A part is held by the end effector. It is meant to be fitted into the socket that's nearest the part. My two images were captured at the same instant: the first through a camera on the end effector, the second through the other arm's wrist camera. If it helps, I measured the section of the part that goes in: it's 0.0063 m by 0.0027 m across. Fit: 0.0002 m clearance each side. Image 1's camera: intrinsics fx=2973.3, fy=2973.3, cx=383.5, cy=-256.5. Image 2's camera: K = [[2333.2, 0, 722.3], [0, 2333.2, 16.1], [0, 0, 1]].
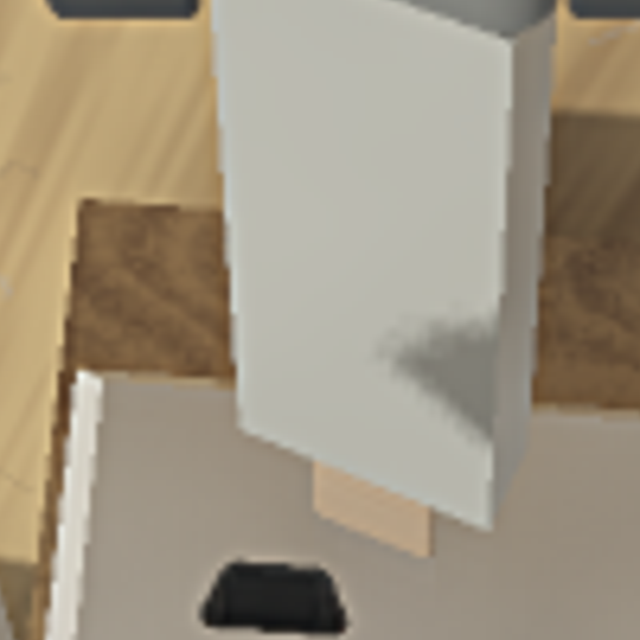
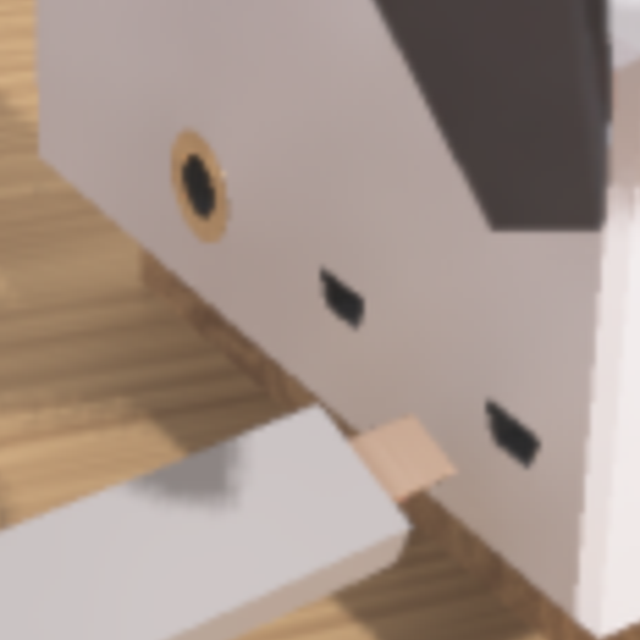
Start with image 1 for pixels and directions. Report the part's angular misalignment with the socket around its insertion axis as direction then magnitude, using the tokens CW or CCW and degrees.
CW 23

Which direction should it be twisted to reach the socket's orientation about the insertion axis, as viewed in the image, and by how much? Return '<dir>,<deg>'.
counterclockwise,23

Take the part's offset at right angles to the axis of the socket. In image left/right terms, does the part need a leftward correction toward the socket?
Yes

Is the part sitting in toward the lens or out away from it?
out

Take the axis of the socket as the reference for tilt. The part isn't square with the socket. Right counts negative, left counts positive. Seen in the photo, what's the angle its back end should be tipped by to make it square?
-5°

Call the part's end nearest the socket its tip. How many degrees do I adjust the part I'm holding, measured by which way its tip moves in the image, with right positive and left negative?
-5°
